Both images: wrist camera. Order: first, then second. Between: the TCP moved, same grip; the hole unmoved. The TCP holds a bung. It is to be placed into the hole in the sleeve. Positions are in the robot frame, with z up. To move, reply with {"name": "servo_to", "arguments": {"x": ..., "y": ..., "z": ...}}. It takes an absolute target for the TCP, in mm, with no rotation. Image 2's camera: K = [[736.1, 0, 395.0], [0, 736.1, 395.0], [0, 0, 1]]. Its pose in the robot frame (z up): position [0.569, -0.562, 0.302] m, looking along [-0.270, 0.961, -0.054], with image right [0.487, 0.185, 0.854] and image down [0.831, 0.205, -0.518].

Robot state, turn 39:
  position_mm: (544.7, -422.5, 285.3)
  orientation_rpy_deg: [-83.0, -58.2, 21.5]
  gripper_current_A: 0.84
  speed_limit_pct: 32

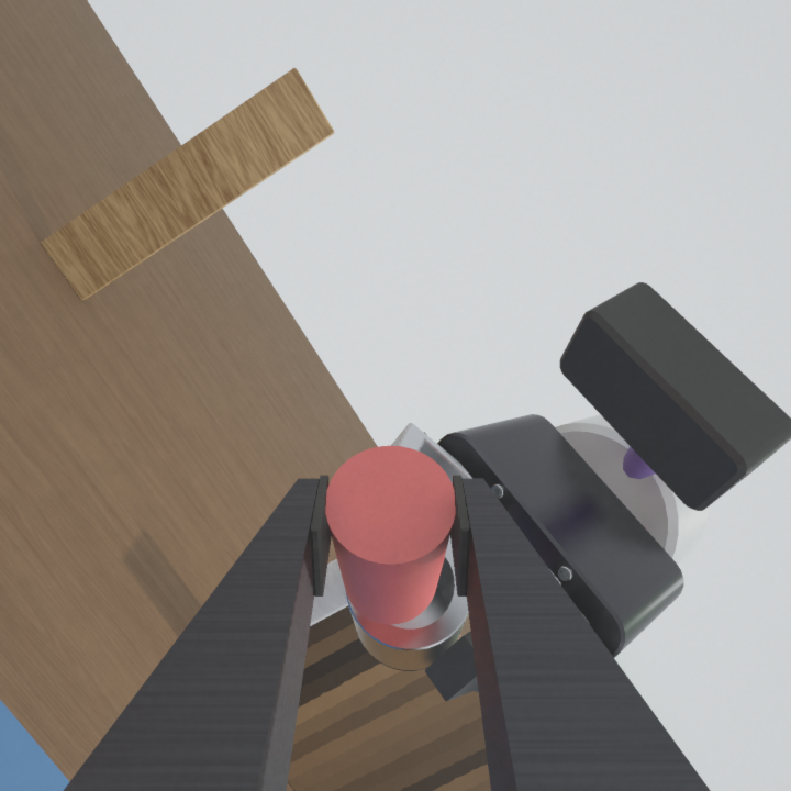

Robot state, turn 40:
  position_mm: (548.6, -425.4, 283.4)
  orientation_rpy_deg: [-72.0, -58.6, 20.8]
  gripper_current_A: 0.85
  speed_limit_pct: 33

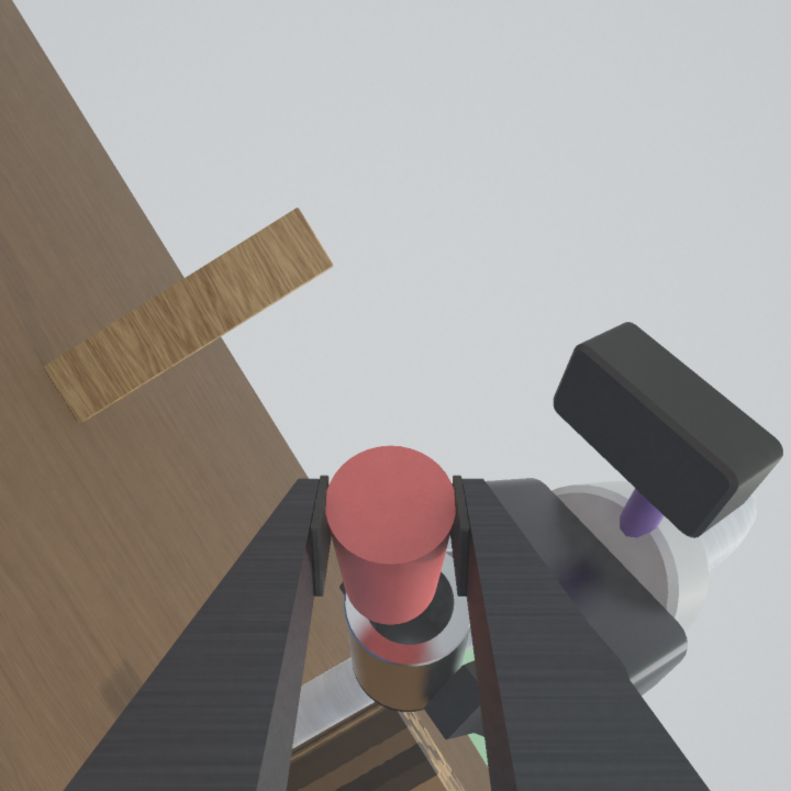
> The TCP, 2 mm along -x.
{"name": "servo_to", "arguments": {"x": 546.6, "y": -425.4, "z": 283.4}}
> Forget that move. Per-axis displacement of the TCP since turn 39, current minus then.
(3.9, -2.9, -1.9)
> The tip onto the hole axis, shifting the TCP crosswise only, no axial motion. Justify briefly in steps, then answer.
Now at (548.6, -425.4, 283.4)
Move by (-1.2, 2.5, 5.3)
x: 548.6 - 1.2 = 547.4
y: -425.4 + 2.5 = -422.9
z: 283.4 + 5.3 = 288.7
Answer: {"name": "servo_to", "arguments": {"x": 547.4, "y": -422.9, "z": 288.7}}
